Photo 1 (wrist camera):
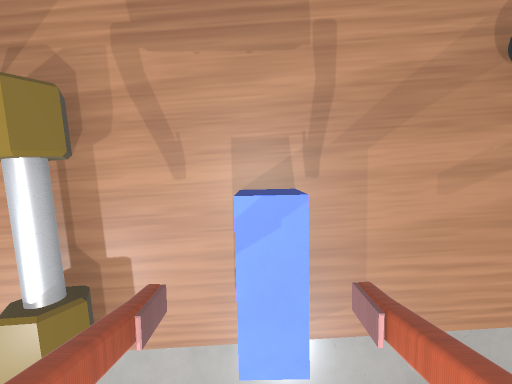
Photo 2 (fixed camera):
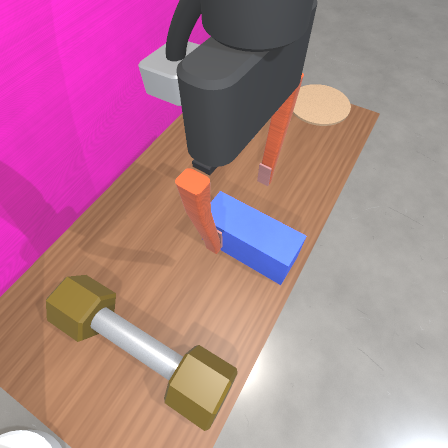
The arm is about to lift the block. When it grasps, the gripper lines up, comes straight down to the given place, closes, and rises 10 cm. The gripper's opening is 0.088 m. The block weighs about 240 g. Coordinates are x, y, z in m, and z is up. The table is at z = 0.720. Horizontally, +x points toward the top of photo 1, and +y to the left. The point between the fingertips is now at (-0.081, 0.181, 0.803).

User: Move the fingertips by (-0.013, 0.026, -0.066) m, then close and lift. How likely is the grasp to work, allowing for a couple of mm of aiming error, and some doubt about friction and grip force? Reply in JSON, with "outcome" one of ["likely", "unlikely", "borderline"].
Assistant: {"outcome": "unlikely"}

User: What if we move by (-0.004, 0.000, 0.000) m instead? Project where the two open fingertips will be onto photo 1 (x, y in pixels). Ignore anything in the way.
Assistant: (167, 305) and (351, 303)

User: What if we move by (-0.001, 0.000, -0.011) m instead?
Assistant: (174, 289) and (343, 287)

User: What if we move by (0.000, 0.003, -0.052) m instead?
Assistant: (189, 260) and (319, 259)
